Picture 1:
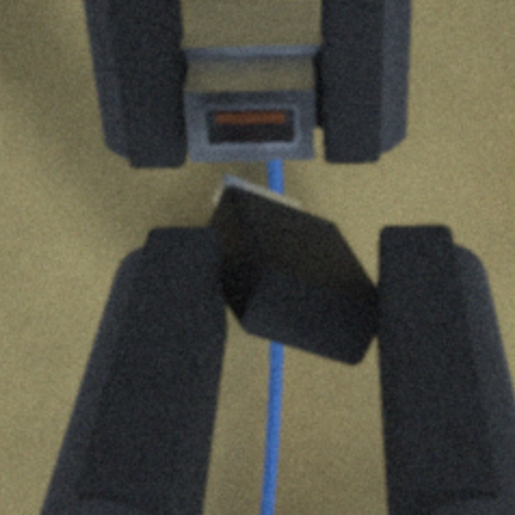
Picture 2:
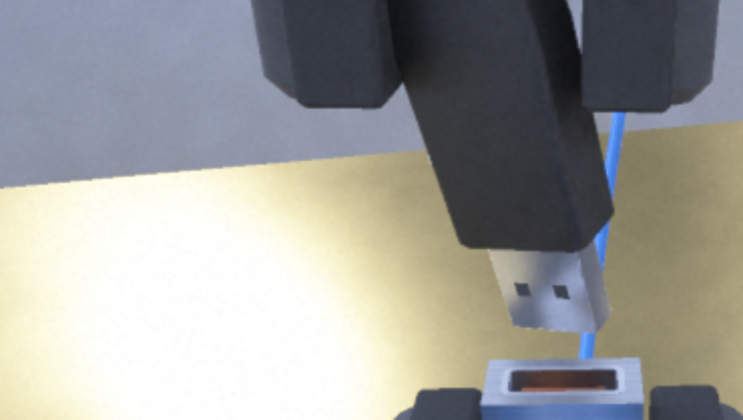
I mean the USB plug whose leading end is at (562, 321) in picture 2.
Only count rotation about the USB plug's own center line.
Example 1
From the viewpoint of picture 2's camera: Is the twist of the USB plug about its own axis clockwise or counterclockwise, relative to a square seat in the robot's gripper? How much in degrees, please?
Clockwise, 26 degrees

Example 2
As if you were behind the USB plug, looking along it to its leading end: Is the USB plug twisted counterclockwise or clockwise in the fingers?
Clockwise

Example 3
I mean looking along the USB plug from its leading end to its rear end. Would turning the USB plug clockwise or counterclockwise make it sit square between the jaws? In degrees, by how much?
Clockwise, 26 degrees
